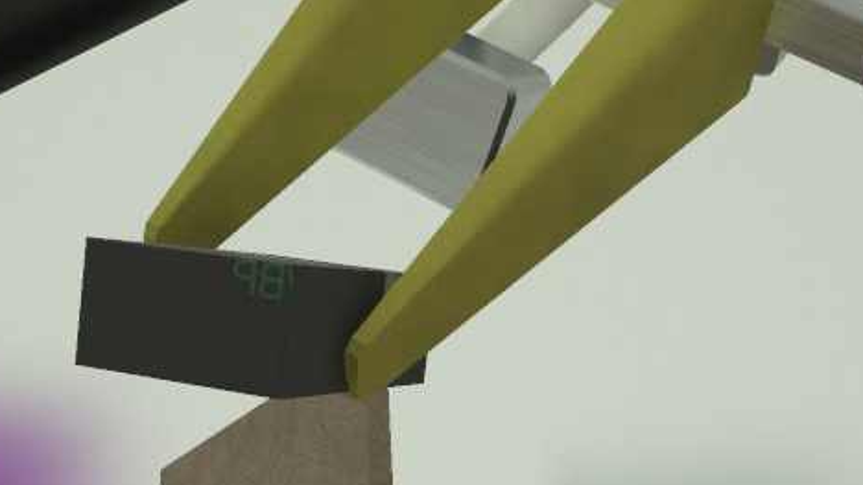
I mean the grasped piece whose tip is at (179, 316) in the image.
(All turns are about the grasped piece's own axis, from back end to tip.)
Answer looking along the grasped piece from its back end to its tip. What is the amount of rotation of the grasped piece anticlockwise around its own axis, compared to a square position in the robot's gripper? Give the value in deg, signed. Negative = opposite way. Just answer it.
-19.3

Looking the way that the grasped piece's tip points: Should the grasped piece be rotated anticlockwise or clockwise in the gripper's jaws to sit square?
anticlockwise
